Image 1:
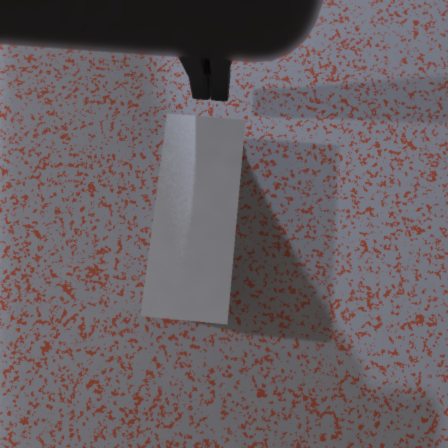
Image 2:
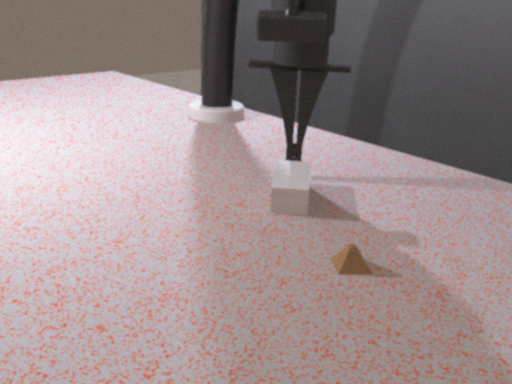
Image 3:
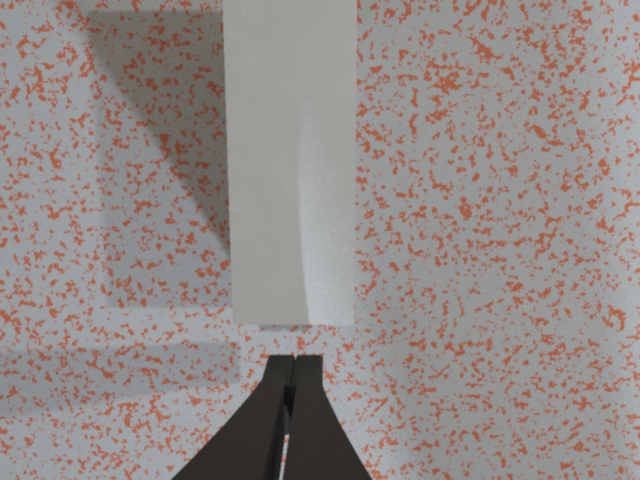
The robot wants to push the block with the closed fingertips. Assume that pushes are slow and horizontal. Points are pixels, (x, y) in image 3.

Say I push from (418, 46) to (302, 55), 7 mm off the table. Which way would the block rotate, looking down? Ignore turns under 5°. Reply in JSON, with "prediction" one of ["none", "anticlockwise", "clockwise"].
{"prediction": "anticlockwise"}
